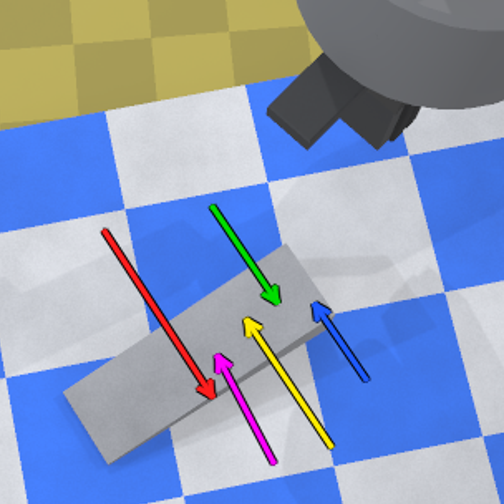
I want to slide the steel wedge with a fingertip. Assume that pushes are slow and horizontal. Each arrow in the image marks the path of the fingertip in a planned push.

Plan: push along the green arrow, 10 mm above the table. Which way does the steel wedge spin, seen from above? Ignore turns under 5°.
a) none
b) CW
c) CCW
b
